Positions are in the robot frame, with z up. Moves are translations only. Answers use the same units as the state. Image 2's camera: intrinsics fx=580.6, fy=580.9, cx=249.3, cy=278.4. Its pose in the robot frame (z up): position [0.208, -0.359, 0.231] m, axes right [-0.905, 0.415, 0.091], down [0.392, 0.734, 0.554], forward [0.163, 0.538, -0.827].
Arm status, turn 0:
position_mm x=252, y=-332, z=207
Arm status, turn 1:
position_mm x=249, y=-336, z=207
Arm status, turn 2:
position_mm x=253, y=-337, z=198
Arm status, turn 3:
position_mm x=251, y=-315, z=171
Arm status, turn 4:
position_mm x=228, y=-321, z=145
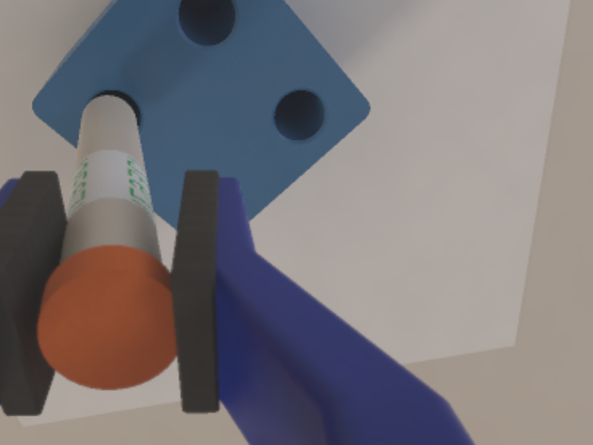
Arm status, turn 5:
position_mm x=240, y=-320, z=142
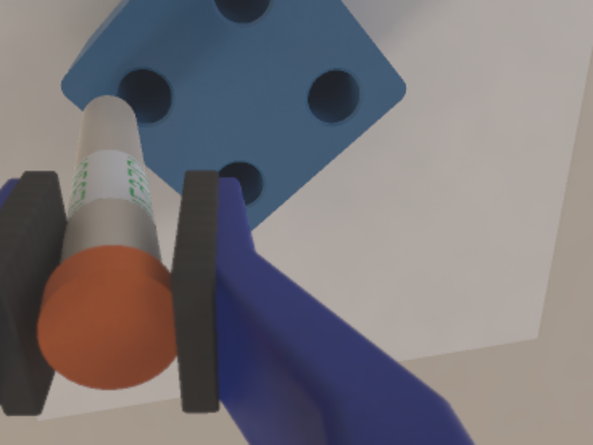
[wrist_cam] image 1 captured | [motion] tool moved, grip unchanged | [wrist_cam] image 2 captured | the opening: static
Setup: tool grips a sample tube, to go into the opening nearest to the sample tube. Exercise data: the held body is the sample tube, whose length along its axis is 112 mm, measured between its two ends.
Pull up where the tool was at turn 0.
x=252, y=-332, z=207
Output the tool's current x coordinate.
240 mm
